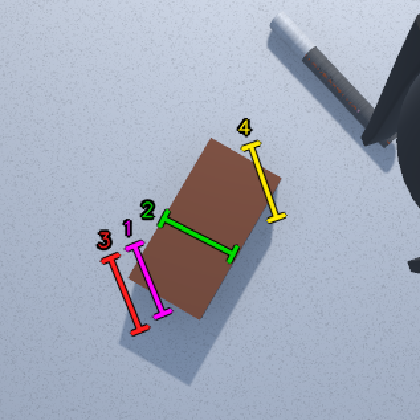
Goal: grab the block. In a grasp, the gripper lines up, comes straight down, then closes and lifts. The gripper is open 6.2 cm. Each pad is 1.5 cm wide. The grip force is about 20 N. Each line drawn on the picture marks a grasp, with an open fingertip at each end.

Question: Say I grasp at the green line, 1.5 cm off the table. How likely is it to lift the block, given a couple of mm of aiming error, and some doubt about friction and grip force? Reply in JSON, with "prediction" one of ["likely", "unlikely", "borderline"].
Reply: {"prediction": "unlikely"}
